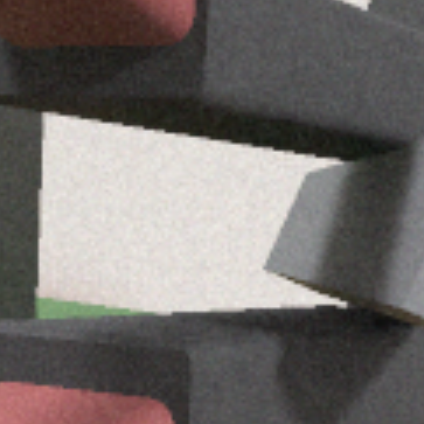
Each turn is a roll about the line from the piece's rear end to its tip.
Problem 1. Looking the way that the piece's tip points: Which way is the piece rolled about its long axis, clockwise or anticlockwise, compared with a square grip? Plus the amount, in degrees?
clockwise, 21 degrees
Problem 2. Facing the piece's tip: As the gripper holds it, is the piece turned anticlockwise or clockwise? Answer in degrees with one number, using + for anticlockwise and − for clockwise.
21
